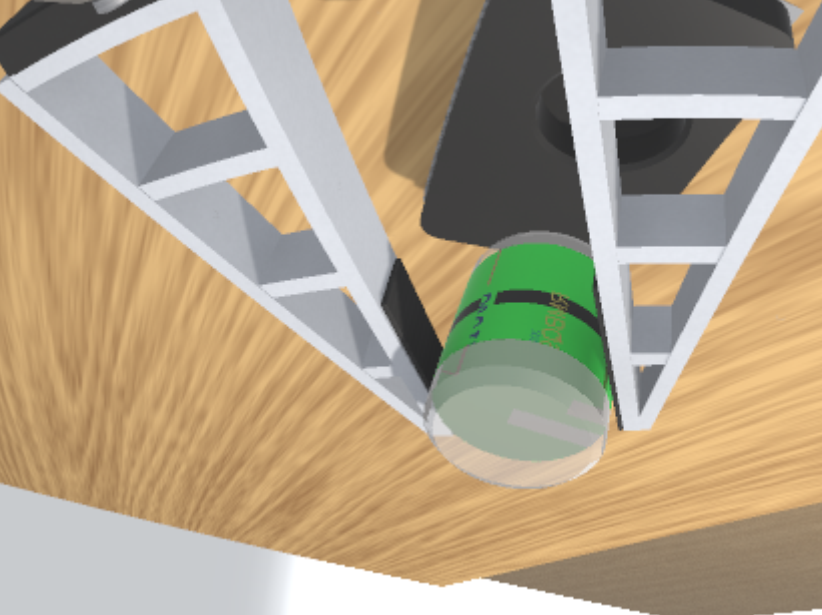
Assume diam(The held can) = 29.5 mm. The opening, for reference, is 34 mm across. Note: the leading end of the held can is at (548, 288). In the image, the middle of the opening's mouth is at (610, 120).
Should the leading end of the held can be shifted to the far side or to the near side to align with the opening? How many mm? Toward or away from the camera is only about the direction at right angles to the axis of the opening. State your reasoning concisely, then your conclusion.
Leading end at (548, 288), opening at (610, 120)
Gap along the axis ≈ 48.9 mm
Pushed straight in, it lands at (568, 115)
Its miss has a component of 2.5 px to the near side
Scale that way ≈ 3.08 px/mm
Offset = 2.5 / 3.08 = 0.8 mm
Answer: 0.8 mm to the far side

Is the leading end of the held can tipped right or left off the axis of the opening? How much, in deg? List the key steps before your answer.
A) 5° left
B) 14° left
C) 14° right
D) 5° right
Leading end at (548, 288)
30 mm back along its center line: (520, 404)
If it were straight, that would be at (536, 434)
The difference has a component of 16.1 px left
At about 5.92 px/mm, that's 16.1 / 5.92 = 2.7 mm
Its back end leans asin(2.7 / 30) = 5° that way, so its leading end points right
Answer: D

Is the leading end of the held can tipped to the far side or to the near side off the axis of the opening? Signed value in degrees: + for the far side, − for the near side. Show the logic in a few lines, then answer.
If it were straight, the held can would be seen about 57° from end-on
It's seen about 40° from end-on
Its back end leans 57 - 40 = 17° to the near side, so its leading end points to the far side
Answer: 17
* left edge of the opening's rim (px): (535, 115)
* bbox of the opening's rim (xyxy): [535, 64, 686, 168]
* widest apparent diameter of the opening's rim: 151 px
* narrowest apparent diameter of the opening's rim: 103 px
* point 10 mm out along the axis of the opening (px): (608, 150)
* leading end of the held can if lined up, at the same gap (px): (598, 293)
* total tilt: 18°
